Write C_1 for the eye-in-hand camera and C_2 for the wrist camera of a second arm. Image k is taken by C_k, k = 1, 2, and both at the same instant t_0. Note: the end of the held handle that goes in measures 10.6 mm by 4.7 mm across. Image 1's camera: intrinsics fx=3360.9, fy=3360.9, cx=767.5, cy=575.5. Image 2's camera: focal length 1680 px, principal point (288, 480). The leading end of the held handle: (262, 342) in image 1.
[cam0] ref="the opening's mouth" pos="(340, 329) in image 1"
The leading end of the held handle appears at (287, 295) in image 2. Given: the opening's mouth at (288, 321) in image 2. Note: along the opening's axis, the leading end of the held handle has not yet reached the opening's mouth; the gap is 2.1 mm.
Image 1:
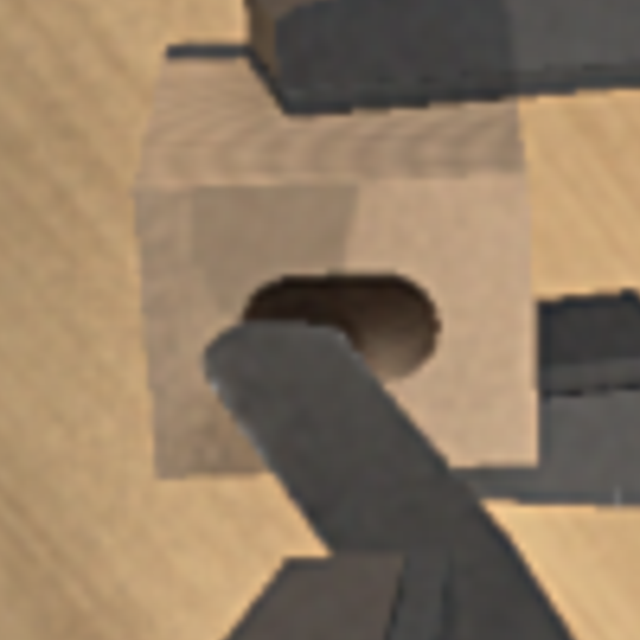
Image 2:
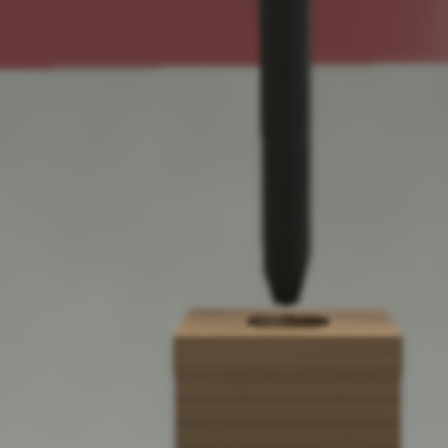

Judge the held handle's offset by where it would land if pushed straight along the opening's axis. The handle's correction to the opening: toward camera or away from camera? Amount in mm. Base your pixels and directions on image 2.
Toward camera, 5.4 mm.
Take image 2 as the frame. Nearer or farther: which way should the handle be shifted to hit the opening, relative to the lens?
Nearer
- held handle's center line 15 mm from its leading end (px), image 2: (286, 156)
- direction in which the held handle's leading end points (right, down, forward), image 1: [-0.37, -0.37, 0.86]
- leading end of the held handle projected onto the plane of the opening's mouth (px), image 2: (287, 315)
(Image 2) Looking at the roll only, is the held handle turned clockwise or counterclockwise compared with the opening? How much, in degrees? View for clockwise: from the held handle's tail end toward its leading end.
6 degrees clockwise
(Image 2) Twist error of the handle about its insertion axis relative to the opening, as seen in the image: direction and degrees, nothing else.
clockwise 6°
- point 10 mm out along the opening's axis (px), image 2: (288, 222)
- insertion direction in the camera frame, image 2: [0.00, 0.98, 0.20]
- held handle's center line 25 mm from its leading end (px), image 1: (355, 462)
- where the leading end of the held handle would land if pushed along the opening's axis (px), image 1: (263, 332)
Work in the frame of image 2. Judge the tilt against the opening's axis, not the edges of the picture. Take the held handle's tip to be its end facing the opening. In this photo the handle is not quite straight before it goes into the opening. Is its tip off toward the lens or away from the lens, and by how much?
Away from the lens, 15°
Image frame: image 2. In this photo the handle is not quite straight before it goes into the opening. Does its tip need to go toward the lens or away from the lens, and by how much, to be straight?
Toward the lens, 15°
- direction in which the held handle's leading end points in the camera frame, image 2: [0.01, 0.89, 0.45]
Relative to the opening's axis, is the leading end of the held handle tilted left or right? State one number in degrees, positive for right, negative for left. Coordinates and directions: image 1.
-15
